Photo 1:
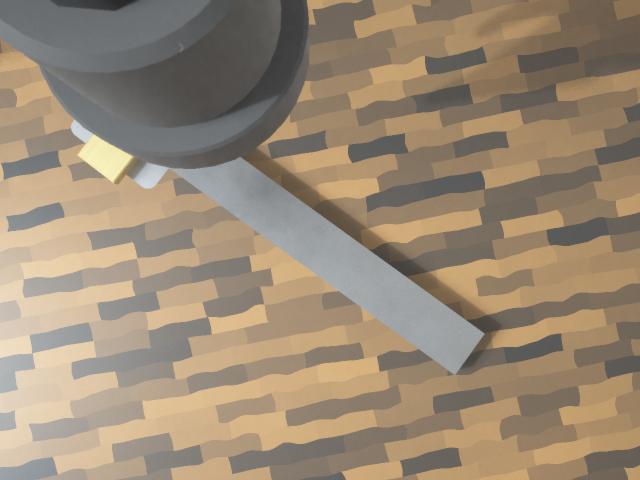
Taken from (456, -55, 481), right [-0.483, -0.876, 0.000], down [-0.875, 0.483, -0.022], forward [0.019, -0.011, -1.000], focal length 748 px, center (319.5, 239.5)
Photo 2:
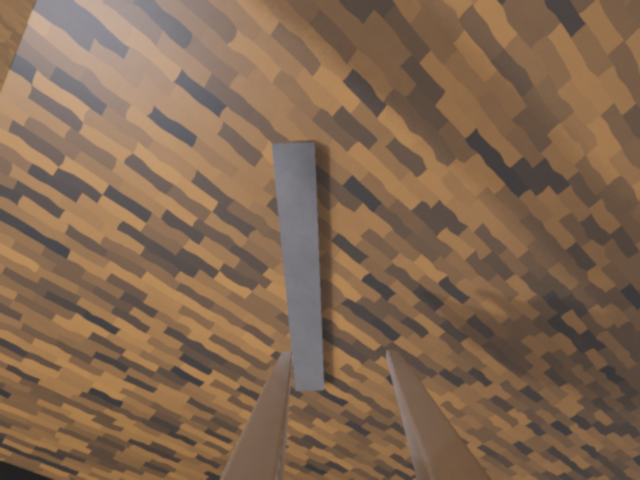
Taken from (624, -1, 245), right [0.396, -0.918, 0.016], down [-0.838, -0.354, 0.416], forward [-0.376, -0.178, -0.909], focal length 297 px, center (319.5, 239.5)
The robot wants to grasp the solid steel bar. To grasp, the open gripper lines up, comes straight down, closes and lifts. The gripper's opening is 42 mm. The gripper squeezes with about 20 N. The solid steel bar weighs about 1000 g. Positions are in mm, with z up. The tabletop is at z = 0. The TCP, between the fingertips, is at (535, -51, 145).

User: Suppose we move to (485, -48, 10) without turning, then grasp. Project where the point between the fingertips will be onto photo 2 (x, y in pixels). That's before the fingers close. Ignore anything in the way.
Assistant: (303, 279)

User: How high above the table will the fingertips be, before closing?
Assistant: 10 mm

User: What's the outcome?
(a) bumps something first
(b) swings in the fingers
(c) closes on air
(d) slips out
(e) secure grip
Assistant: e

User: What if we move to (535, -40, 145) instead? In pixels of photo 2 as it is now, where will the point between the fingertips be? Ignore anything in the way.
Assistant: (318, 347)

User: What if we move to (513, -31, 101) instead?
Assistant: (288, 313)

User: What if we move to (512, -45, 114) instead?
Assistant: (309, 337)

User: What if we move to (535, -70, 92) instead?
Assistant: (361, 298)

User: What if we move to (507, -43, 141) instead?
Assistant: (301, 383)

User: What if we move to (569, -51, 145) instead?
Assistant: (374, 296)

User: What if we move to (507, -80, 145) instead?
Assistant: (369, 409)
